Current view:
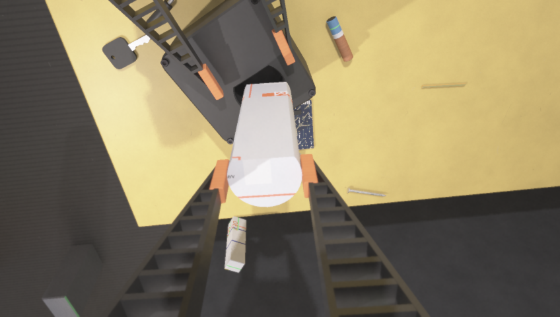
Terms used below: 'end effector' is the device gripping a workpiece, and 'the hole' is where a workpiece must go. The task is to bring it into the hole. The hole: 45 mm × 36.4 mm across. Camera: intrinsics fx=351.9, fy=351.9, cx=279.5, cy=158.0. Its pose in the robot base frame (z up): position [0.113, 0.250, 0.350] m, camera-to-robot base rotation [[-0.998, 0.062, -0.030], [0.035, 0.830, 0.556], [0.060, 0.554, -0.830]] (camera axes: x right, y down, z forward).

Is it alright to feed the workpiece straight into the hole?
No. Swing the workpiece's back end 2° right and 4° away from the camera, pivoting on its leading end. Turn it 28° counterclockwise, as seen from its back end. Shift the workpiece 6 mm left. Then push it straight in.

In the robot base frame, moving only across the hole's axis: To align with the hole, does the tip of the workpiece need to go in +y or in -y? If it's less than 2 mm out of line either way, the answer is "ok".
ok

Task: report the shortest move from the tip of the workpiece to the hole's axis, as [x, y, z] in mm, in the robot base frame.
[6.0, 0.2, 0.0]

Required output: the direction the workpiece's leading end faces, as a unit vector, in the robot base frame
[-0.04, 0.07, -1.00]

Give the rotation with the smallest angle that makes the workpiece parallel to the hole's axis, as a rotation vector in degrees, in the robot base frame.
[-4, -2, 0]

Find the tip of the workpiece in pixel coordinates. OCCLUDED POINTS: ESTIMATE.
(267, 96)

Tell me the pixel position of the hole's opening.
(260, 90)

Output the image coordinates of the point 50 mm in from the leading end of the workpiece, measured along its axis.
(266, 120)

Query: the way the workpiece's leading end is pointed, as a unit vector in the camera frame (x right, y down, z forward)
[-0.02, -0.50, 0.87]

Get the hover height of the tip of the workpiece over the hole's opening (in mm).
14 mm

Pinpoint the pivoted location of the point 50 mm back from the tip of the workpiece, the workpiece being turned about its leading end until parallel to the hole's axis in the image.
(269, 124)

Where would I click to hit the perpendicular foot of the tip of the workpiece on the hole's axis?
(260, 97)

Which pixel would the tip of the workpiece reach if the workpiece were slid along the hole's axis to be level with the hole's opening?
(267, 89)
